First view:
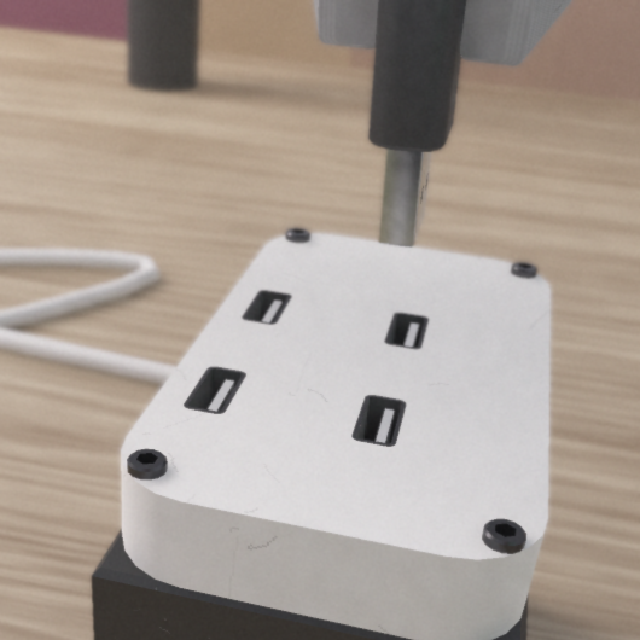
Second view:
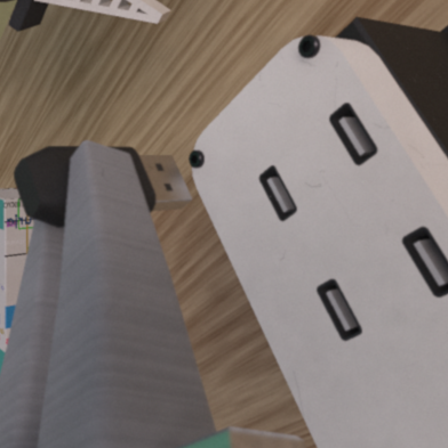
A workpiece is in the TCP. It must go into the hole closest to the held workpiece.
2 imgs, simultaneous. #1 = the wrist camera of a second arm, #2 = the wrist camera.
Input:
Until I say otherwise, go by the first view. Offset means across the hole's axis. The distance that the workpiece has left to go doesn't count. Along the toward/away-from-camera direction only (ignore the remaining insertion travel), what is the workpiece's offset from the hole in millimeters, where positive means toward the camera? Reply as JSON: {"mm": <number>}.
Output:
{"mm": 5}

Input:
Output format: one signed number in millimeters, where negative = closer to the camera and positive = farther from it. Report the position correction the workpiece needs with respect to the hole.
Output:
5

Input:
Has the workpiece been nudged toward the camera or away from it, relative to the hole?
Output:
Toward it

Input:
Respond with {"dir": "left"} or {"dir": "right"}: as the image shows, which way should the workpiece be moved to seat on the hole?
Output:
{"dir": "right"}

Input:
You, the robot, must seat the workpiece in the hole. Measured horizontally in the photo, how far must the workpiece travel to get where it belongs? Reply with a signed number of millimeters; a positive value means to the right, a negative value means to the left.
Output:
+1 mm

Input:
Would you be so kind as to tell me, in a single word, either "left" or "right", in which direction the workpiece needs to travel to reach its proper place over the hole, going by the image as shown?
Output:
right

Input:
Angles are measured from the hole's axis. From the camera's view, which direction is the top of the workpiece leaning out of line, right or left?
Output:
Left

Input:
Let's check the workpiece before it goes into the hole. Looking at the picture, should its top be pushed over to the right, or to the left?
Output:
Right

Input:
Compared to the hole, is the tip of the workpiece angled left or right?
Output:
Right.
